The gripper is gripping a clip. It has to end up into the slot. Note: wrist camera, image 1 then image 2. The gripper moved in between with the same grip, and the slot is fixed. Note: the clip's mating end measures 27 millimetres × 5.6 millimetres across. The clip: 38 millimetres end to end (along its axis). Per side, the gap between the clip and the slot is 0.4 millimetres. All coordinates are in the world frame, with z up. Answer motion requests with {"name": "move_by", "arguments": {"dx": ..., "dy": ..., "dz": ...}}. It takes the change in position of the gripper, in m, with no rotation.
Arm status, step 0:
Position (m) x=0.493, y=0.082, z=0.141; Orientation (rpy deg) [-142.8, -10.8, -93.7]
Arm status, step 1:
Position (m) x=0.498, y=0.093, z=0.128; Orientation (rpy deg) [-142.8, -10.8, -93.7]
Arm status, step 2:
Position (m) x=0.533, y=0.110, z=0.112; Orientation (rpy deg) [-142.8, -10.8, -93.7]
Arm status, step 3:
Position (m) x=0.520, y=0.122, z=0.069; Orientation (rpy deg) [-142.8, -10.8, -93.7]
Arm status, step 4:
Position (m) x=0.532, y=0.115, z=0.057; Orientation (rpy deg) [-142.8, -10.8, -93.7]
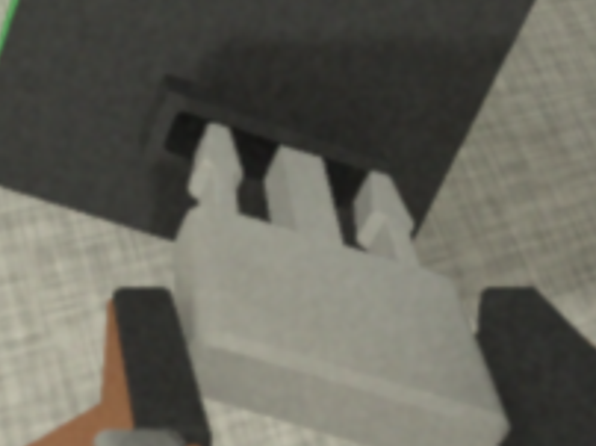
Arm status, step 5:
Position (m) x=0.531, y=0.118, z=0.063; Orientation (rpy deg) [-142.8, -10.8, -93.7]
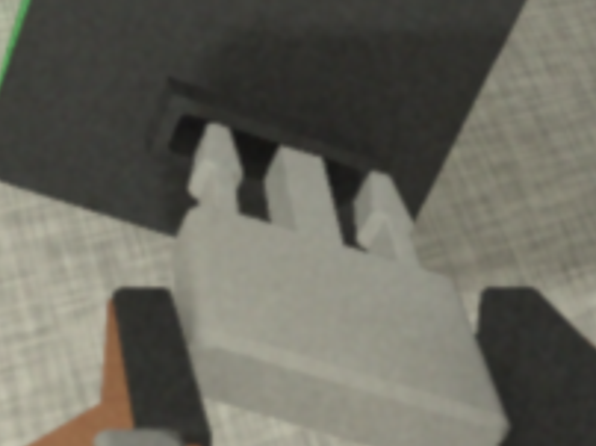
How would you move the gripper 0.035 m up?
{"name": "move_by", "arguments": {"dx": 0.000, "dy": 0.000, "dz": 0.035}}
